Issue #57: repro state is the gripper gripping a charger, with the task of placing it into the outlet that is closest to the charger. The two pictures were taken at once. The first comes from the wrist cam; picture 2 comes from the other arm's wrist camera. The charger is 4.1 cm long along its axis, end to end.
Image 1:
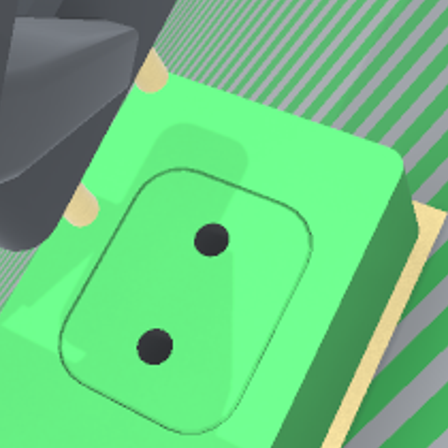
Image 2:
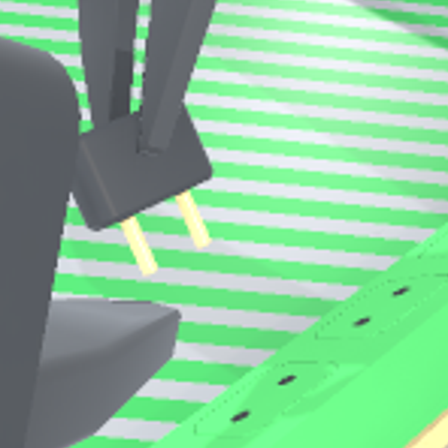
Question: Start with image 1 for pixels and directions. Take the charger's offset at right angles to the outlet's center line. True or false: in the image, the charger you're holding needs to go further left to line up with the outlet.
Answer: True
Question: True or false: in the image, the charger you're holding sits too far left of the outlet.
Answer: False
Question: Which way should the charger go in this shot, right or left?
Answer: It should go left.
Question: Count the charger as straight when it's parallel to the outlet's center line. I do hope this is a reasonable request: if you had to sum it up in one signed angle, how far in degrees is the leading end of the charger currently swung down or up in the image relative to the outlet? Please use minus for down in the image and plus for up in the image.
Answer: +5.7°
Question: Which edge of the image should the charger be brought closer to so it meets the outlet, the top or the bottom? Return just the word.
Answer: bottom
